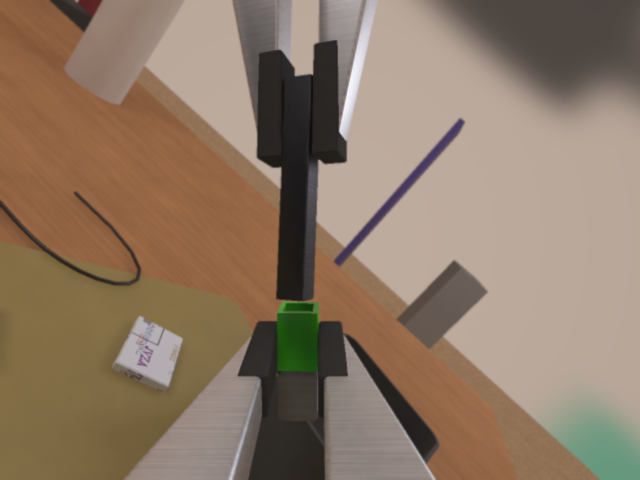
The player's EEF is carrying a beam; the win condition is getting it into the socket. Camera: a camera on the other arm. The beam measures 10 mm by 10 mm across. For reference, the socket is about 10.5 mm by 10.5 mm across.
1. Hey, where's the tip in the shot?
[295, 299]
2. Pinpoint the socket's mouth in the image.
[299, 307]
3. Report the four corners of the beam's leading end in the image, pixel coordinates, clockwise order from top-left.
[275, 299], [287, 296], [314, 298], [303, 301]
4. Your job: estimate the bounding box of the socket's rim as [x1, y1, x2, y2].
[282, 302, 314, 311]
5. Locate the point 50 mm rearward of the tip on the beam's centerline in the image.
[300, 151]
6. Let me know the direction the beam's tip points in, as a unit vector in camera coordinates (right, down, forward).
[-0.04, 1.00, -0.03]
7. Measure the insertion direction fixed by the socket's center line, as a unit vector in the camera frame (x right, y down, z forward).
[0.00, 0.99, 0.12]
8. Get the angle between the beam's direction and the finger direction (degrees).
3 deg
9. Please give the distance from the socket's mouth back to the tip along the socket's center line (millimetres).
5.7 mm
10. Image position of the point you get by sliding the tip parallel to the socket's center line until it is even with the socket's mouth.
[295, 315]
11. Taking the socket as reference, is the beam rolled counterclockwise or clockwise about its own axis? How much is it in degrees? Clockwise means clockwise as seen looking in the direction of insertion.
Clockwise, 18 deg
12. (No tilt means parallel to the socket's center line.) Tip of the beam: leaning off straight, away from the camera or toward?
Toward
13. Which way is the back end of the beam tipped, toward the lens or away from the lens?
Away from the lens
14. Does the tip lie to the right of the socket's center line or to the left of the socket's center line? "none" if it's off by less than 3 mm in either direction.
none
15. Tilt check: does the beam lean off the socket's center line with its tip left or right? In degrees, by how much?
Left, 2 deg
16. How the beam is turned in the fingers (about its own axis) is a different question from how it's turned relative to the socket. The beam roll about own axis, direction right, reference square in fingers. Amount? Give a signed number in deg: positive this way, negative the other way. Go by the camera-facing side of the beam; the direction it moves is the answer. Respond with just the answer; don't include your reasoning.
-3
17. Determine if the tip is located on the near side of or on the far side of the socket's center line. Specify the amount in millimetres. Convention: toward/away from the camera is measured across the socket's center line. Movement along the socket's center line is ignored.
Near side, 9.5 mm
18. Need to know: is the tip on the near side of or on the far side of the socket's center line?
Near side
